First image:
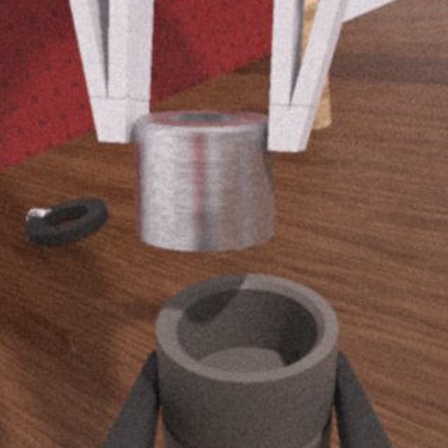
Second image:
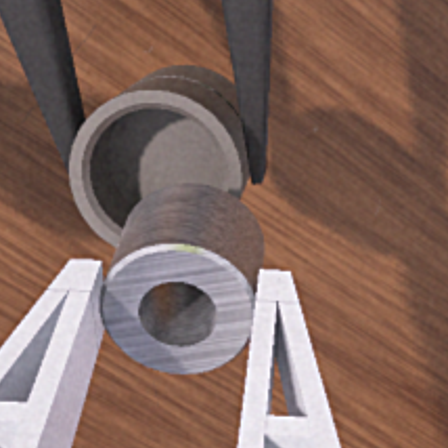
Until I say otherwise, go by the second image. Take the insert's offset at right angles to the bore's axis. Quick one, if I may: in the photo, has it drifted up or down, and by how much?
Down, 8.0 mm

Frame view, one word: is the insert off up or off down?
down

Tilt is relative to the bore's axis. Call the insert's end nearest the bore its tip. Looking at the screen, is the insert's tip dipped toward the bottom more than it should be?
No

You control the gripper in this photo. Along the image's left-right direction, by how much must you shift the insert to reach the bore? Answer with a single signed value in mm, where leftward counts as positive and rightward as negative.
+7.7 mm
